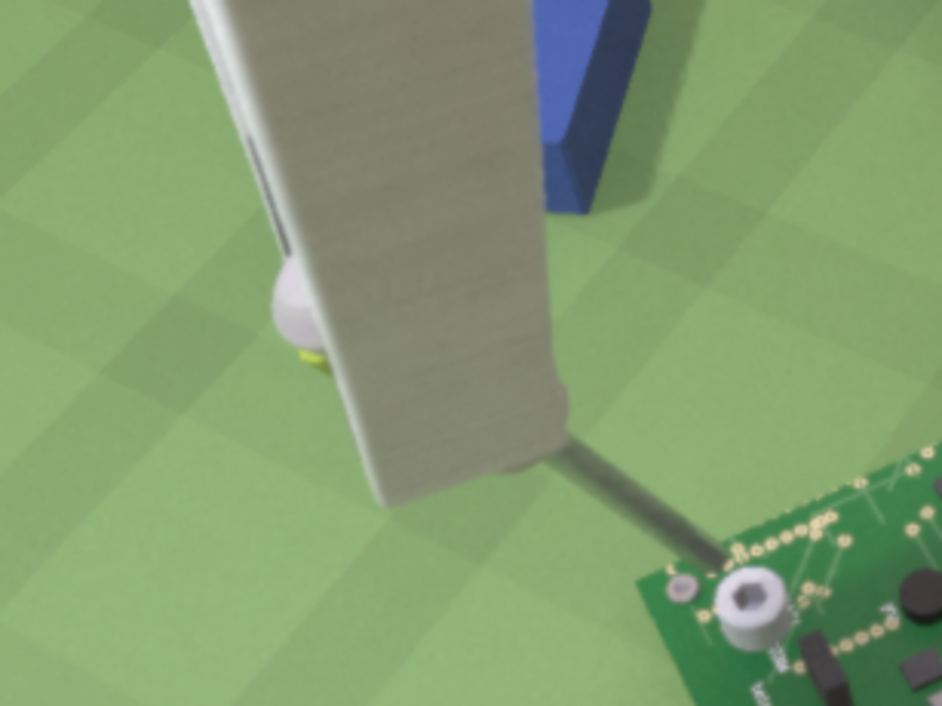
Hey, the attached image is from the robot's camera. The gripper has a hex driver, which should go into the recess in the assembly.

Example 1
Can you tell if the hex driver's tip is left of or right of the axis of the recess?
Left
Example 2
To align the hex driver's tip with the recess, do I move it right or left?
Right
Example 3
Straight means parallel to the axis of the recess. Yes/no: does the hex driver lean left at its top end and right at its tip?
yes
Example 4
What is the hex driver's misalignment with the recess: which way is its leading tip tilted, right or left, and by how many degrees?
Right, 20 degrees
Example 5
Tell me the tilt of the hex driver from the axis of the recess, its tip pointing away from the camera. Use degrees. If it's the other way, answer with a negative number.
6
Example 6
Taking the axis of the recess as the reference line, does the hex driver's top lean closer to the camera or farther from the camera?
Closer
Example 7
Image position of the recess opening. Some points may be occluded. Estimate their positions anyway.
x=750, y=595
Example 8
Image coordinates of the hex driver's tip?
x=714, y=560
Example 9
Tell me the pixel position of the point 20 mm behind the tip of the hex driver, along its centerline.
x=643, y=509
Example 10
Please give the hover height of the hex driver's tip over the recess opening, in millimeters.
9.7
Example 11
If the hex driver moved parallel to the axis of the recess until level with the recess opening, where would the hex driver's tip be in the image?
x=725, y=597
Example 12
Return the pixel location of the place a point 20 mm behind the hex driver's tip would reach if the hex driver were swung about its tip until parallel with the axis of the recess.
x=689, y=476
